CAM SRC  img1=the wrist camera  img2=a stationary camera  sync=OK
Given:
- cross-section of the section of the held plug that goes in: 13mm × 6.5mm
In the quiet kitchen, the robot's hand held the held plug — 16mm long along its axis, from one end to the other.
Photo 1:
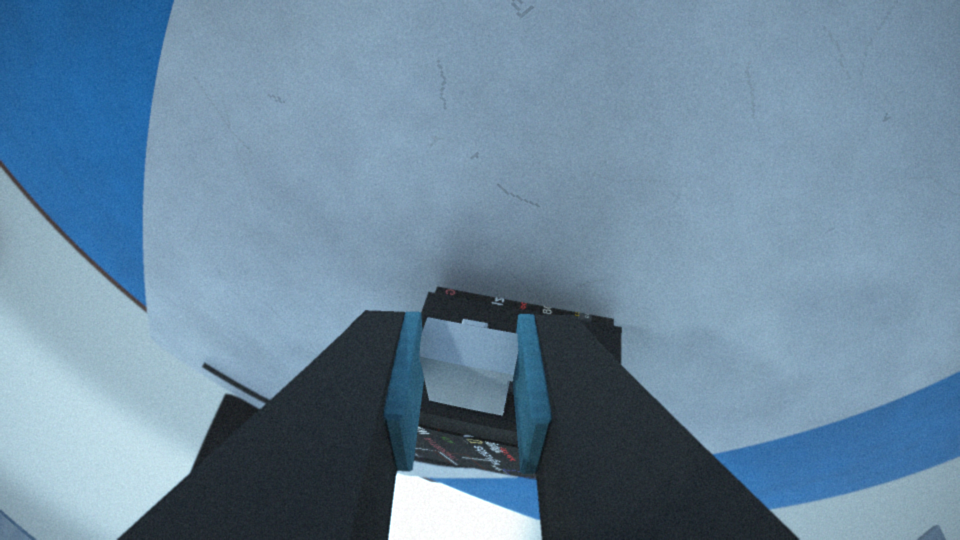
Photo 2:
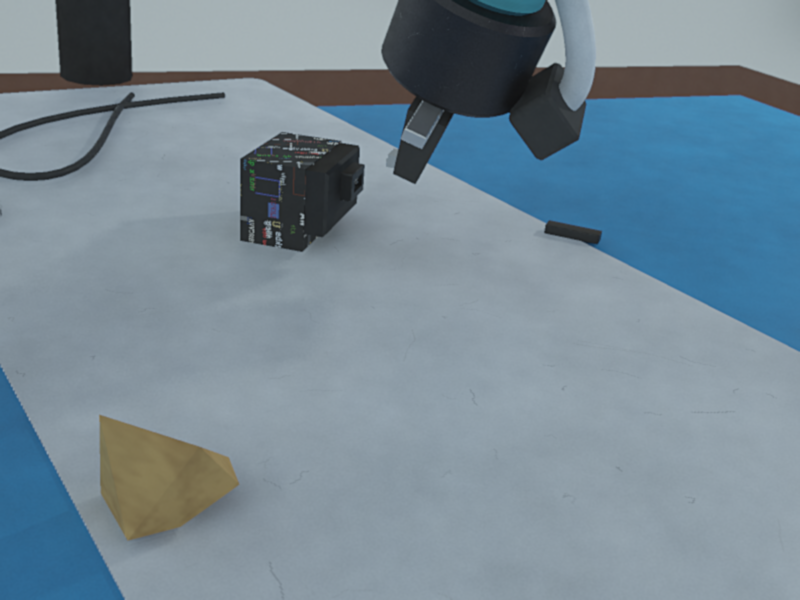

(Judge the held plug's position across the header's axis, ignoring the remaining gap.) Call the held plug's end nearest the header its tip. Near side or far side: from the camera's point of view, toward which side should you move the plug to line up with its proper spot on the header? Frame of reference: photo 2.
Far side
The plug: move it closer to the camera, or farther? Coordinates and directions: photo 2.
Farther
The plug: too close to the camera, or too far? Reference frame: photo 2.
Too close
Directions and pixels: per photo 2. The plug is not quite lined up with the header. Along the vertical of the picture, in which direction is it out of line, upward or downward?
Upward
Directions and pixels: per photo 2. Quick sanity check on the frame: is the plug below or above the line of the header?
Above
